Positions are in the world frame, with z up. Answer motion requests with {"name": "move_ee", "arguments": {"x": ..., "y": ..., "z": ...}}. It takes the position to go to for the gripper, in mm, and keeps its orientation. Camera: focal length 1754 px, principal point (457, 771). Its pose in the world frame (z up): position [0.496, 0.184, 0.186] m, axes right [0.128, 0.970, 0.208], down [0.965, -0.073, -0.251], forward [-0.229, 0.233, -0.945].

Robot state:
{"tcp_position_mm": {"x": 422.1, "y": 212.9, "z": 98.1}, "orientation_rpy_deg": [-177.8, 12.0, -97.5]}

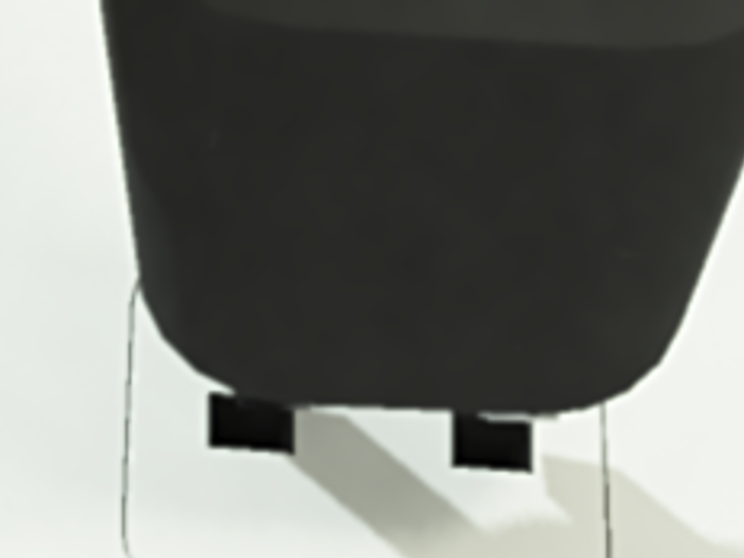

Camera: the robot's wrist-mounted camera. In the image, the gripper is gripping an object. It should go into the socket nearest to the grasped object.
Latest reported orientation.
[-177.8, 12.0, -97.5]

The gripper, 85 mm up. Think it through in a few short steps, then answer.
Now at {"x": 422.1, "y": 212.9, "z": 98.1}
Move by {"x": 0.0, "y": 0.0, "z": 85.0}
x: 422.1 + 0.0 = 422.1
y: 212.9 + 0.0 = 212.9
z: 98.1 + 85.0 = 183.1
=> {"name": "move_ee", "arguments": {"x": 422.1, "y": 212.9, "z": 183.1}}
